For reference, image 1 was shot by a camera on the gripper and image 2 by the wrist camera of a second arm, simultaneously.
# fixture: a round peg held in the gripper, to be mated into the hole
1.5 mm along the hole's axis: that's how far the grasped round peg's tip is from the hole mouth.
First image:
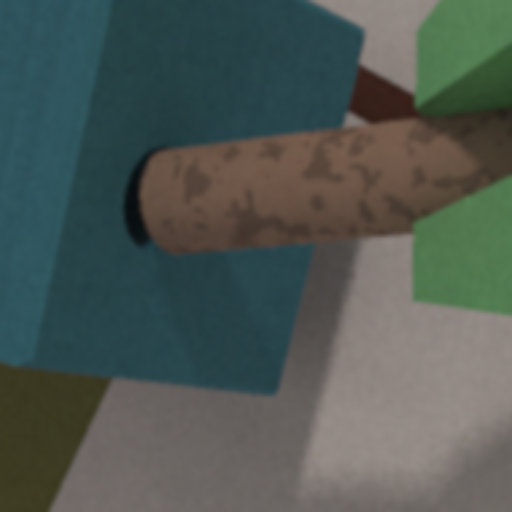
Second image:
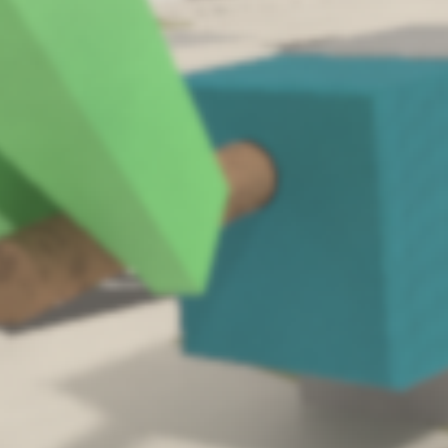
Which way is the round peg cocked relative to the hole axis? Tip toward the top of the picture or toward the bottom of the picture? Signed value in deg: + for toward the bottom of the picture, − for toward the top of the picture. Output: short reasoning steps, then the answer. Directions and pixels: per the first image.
Tip at [172, 202]
20 mm back along its center line: [390, 179]
If it were straight, that would be at [382, 254]
The difference has a component of 74.9 px toward the top of the picture
At about 13.85 px/mm, that's 74.9 / 13.85 = 5.4 mm
Its rear end leans asin(5.4 / 20) = 16° that way, so its tip points toward the bottom of the picture
Answer: +16
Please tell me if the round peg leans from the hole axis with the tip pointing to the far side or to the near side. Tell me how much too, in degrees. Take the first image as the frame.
0°
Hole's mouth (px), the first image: [158, 199]
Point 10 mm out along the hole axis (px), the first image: [257, 223]
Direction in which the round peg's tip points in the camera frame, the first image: [-0.86, -0.02, 0.51]
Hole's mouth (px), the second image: [251, 174]
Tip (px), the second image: [243, 176]
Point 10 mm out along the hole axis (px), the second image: [195, 190]
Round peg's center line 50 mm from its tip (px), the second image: [21, 274]
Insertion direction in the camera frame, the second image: [0.58, -0.22, 0.78]
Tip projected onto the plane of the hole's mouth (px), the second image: [251, 174]
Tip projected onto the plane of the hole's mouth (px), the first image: [158, 198]
